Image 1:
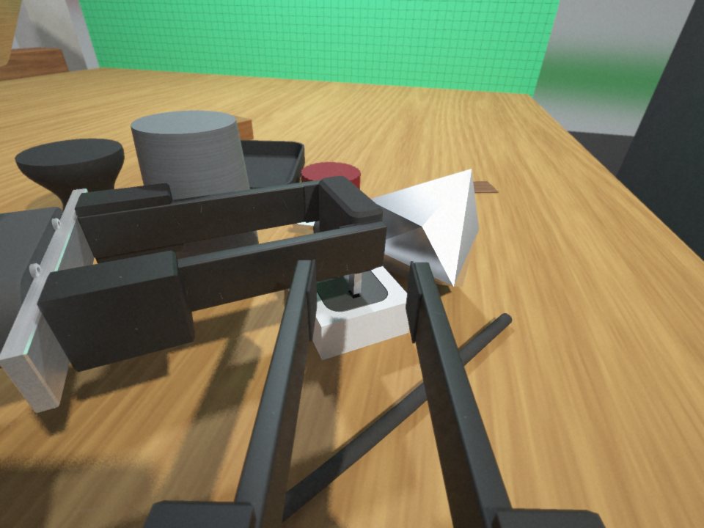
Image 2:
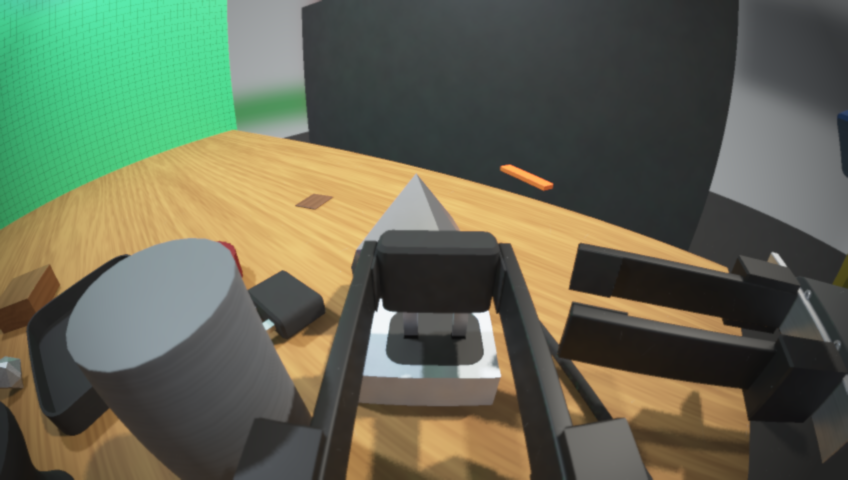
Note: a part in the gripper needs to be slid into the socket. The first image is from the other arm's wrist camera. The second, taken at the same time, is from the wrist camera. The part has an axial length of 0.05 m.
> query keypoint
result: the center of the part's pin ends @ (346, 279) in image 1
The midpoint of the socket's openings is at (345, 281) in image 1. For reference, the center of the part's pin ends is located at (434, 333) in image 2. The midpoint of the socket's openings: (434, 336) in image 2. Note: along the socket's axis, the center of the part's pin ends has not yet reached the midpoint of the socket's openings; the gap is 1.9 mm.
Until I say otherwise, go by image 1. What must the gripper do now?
It's lined up and straight, so guide it straight in.
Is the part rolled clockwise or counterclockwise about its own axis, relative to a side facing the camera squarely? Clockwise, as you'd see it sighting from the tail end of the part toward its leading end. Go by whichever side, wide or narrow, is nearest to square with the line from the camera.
counterclockwise
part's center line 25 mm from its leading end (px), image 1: (347, 239)
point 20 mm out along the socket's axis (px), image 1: (346, 250)
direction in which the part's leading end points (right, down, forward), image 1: [-0.02, 0.83, 0.55]
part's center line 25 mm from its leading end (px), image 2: (436, 291)
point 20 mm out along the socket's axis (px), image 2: (436, 304)
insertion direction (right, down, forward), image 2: [-0.01, 0.86, 0.51]
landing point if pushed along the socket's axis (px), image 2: (434, 335)
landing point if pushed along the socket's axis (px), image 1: (346, 281)
